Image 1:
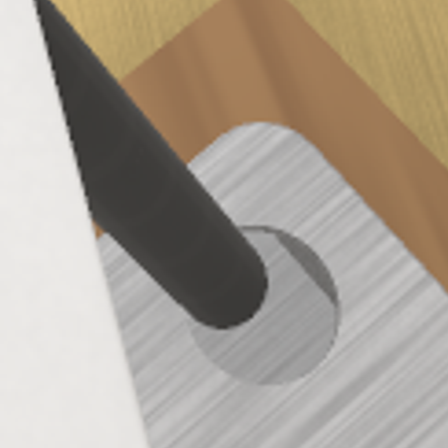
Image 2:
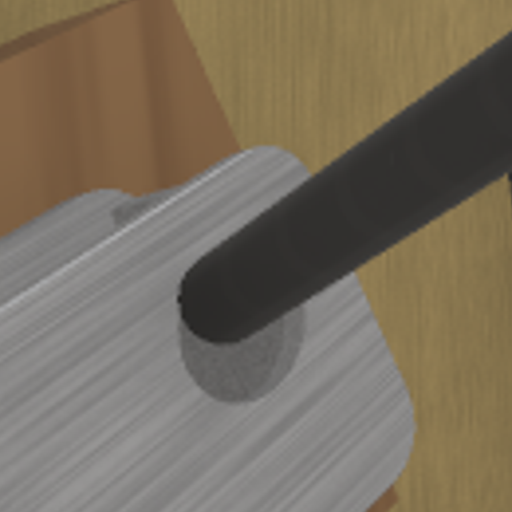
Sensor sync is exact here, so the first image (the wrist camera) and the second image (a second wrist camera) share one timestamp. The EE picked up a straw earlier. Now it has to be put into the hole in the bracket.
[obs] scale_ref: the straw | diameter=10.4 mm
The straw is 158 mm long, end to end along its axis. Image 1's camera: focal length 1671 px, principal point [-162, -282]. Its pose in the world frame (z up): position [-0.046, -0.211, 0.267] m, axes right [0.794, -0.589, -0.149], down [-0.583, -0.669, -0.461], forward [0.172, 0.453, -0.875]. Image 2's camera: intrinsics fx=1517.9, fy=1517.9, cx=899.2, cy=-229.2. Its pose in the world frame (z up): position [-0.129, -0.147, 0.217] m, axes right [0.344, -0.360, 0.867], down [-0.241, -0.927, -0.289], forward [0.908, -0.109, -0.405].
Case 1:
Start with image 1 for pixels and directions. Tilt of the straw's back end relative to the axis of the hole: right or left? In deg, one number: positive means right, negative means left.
-16.7
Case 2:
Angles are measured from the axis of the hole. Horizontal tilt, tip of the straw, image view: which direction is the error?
Right
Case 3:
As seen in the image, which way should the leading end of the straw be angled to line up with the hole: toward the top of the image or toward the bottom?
top
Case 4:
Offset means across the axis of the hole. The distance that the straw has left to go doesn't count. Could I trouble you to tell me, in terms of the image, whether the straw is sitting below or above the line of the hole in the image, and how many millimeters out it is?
Above, 2.2 mm
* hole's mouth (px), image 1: [261, 303]
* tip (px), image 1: [221, 281]
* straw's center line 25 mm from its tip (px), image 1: [159, 212]
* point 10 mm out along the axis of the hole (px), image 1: [267, 289]
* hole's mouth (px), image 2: [244, 322]
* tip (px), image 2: [225, 296]
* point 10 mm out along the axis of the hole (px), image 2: [306, 310]
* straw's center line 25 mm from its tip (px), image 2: [329, 226]
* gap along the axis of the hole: 1.8 mm
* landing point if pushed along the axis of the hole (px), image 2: [215, 299]
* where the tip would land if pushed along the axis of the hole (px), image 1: [220, 283]
